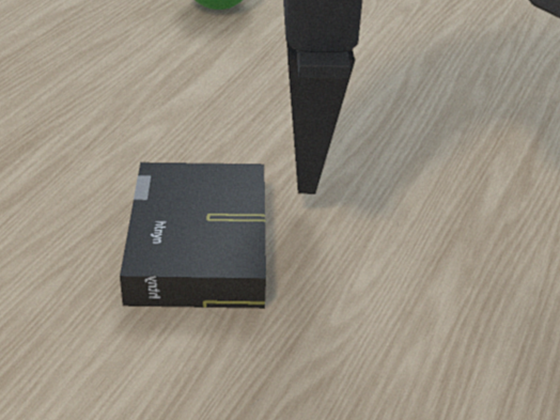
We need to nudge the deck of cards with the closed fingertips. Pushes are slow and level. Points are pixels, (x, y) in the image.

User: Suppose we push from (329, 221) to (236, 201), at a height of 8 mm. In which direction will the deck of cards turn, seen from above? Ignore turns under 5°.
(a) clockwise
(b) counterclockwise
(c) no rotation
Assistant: b
